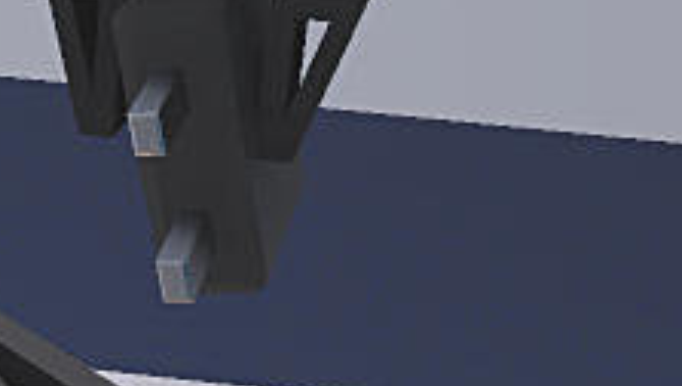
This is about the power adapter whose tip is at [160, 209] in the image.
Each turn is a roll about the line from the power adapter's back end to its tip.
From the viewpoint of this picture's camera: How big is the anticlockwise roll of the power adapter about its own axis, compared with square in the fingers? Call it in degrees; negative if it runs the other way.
14
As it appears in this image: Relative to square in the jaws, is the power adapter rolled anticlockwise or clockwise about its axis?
anticlockwise
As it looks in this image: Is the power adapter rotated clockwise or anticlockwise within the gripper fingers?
anticlockwise
